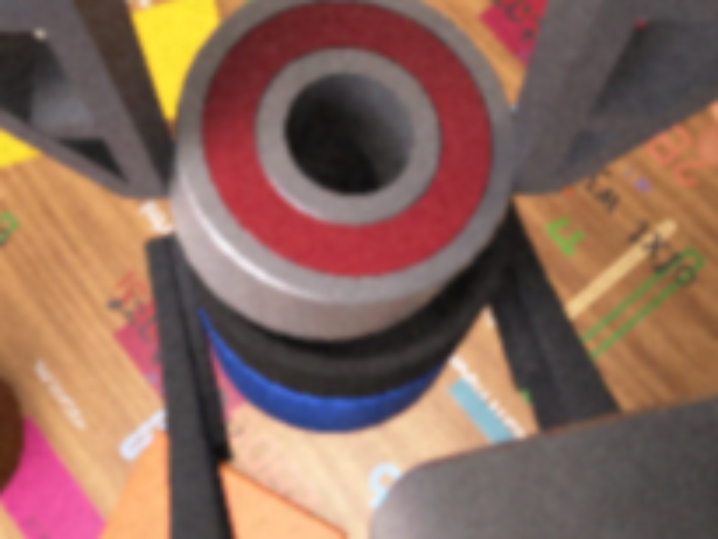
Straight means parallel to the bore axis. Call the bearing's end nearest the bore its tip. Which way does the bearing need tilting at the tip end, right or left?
Right

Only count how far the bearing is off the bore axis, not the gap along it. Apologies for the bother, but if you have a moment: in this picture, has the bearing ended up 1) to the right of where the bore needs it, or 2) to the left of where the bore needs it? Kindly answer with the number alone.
2

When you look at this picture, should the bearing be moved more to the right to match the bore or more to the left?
right
